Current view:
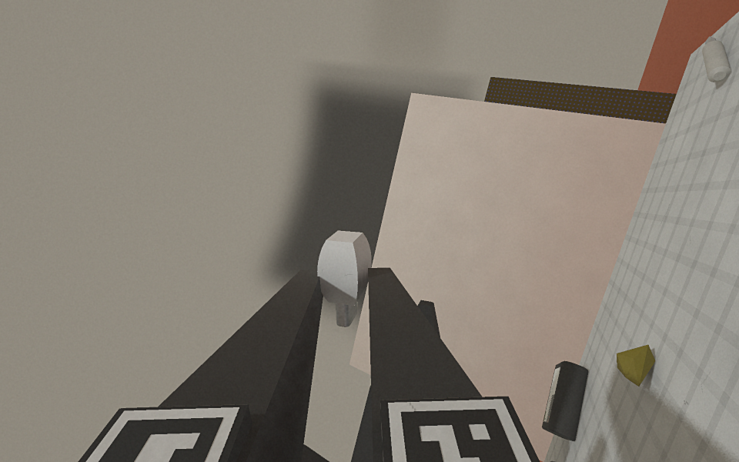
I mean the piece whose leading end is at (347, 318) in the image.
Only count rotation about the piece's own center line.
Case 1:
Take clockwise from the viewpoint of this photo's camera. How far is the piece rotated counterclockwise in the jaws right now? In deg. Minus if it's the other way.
-17
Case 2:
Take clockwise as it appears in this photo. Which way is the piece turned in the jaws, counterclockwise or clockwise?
Clockwise
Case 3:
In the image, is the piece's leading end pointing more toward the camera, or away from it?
Away
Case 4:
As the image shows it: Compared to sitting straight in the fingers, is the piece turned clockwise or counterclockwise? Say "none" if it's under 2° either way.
Clockwise
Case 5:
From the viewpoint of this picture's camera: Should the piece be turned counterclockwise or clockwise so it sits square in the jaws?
Counterclockwise
